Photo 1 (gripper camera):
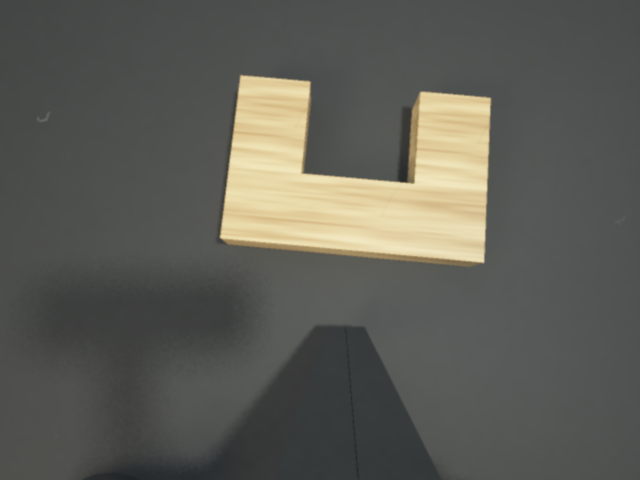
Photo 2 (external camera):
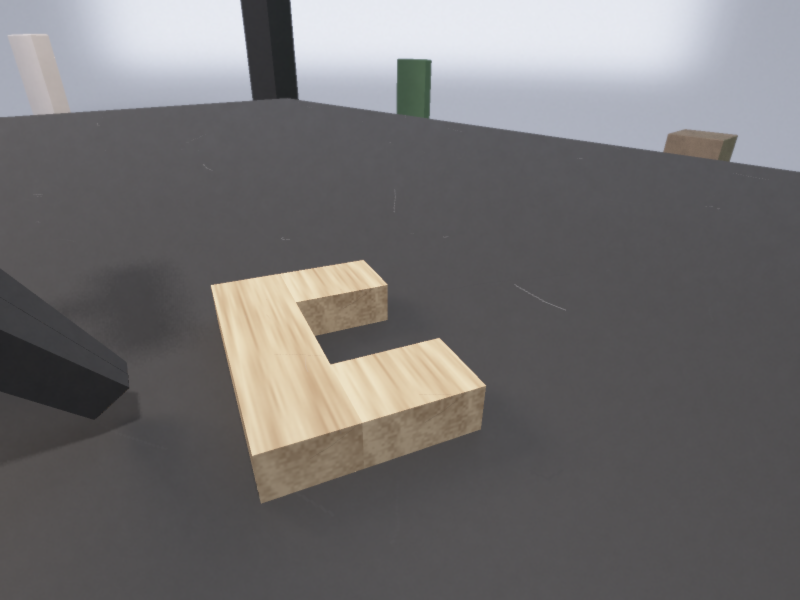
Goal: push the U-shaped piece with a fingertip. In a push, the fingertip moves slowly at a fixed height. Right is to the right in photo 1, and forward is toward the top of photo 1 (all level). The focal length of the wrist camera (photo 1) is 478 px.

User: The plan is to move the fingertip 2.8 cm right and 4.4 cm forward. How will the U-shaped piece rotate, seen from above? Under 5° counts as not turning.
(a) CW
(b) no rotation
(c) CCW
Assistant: c
